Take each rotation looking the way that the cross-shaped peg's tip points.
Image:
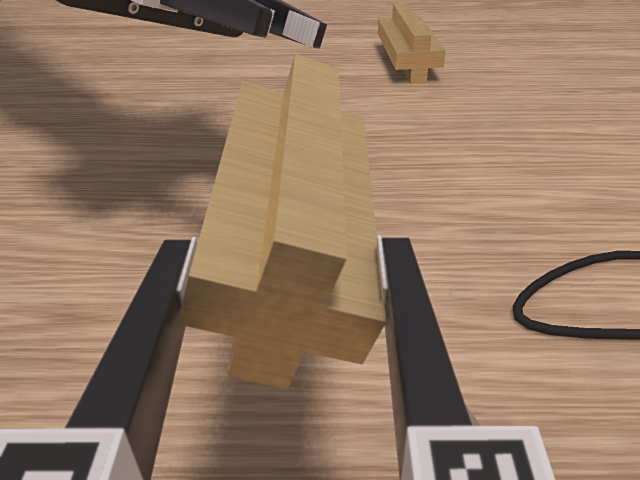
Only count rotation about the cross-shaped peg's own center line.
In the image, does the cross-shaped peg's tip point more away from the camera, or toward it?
away
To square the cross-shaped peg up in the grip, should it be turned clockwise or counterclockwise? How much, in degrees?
19° counterclockwise
